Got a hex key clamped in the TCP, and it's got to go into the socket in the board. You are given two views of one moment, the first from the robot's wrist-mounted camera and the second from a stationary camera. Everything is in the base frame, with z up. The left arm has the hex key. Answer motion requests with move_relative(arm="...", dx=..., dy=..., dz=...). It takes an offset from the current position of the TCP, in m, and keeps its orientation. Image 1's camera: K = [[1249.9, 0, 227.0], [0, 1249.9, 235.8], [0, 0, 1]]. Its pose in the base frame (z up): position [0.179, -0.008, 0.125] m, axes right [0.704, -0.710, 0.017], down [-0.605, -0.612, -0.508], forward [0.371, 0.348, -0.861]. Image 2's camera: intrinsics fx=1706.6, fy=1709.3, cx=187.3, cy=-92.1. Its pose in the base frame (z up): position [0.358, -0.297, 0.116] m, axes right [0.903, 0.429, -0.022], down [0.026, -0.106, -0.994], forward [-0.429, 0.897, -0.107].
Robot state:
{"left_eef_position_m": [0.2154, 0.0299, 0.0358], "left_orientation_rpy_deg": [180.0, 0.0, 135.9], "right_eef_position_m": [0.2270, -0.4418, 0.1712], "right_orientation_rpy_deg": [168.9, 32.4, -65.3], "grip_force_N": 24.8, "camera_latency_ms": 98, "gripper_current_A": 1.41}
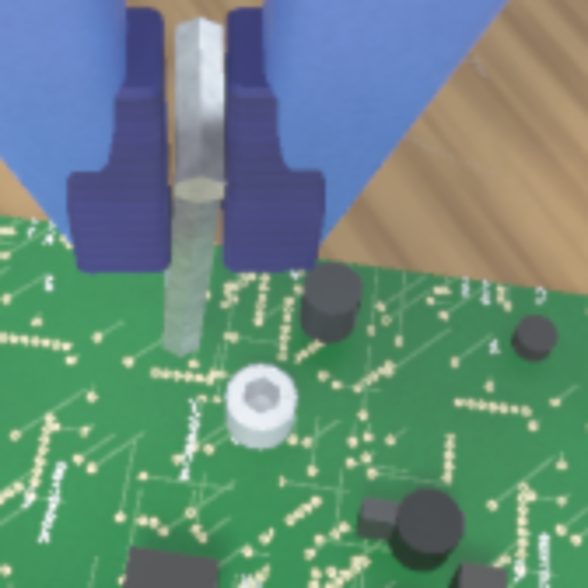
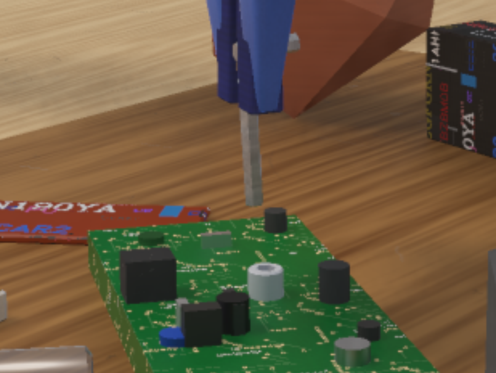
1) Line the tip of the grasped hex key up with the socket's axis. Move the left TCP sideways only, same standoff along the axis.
move_relative(arm="left", dx=0.0052, dy=-0.0067, dz=0.0000)

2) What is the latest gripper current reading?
1.41 A
